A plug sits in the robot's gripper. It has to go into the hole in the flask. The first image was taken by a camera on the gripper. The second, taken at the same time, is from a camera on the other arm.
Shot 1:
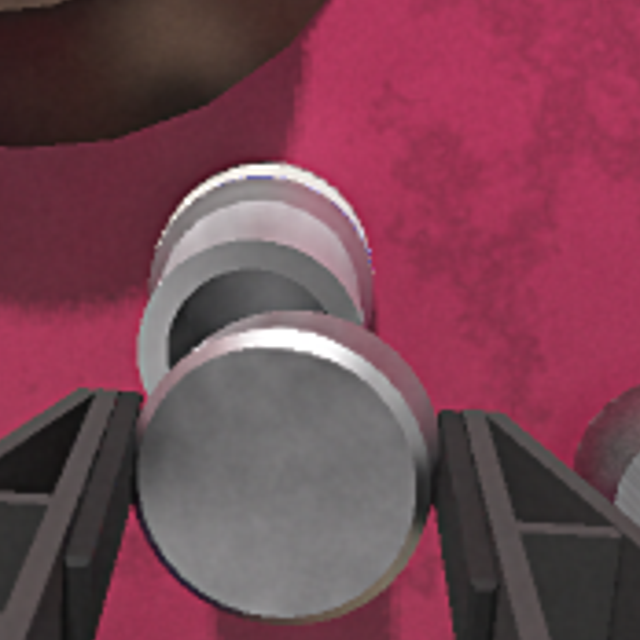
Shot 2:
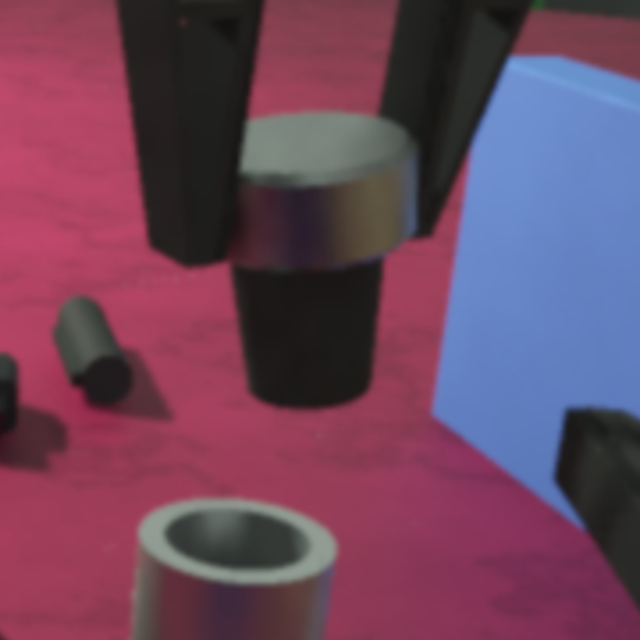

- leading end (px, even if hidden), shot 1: [332, 403]
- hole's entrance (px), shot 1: [251, 353]
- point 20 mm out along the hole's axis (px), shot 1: [243, 401]
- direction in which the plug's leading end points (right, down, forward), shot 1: [0.18, -0.29, 0.94]
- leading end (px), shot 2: [309, 383]
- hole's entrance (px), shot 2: [237, 538]
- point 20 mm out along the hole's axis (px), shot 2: [254, 374]
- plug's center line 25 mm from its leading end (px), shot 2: [304, 168]
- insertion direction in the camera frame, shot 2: [-0.05, 0.92, 0.40]
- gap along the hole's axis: 17.8 mm
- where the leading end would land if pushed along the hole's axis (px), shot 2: [292, 526]
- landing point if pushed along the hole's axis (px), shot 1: [331, 360]

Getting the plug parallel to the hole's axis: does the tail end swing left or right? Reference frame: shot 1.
right

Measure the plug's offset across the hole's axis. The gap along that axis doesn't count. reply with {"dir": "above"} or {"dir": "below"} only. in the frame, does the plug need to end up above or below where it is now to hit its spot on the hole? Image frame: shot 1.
{"dir": "above"}

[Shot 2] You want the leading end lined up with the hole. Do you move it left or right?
left
